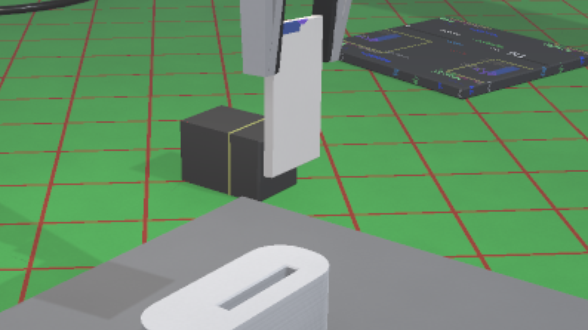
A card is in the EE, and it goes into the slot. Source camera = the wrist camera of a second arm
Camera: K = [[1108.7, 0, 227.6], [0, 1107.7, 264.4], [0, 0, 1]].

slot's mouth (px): (258, 286)
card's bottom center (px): (292, 166)
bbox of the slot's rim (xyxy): [217, 265, 297, 309]
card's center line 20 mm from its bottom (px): (294, 76)
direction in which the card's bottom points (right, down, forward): [0.00, 0.95, 0.30]
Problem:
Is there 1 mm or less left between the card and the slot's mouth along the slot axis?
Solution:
no
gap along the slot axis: 0.0245 m
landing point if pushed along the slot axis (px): (290, 266)
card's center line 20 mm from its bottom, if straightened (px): (294, 79)
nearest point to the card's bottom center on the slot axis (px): (259, 184)
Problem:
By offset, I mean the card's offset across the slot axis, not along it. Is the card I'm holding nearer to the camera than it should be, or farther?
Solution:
It's farther than it should be.
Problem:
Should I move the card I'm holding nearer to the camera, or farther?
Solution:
I should move it nearer.
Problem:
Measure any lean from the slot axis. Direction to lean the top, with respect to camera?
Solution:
Toward the camera.
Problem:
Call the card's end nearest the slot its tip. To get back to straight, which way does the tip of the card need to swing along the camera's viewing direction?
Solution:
Away from the camera
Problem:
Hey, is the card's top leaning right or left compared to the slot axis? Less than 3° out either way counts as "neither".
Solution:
neither
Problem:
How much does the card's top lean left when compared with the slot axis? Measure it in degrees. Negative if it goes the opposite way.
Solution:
0
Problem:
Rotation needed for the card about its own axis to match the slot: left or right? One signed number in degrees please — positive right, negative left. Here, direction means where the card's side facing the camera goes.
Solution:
-10
